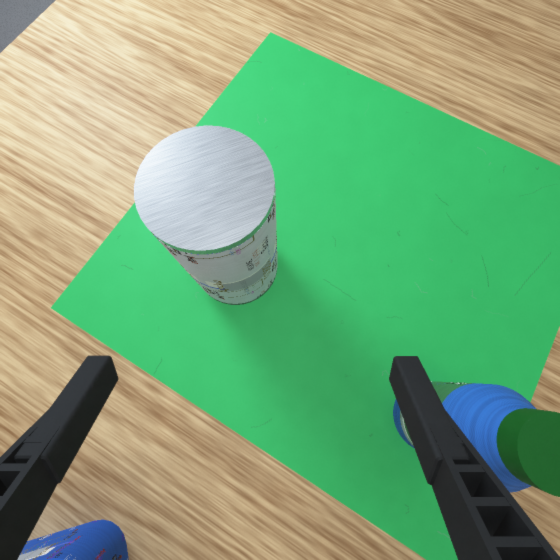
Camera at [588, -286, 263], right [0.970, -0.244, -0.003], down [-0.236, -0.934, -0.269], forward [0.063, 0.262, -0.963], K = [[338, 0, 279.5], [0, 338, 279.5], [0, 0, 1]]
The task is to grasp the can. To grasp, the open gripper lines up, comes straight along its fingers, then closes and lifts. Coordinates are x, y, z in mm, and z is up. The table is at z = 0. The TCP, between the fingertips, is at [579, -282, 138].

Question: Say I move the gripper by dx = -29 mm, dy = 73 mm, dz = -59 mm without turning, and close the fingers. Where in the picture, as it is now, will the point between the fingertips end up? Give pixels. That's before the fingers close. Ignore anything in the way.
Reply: [183, 255]

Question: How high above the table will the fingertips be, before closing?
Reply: 79 mm

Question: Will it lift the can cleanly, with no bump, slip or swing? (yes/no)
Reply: no
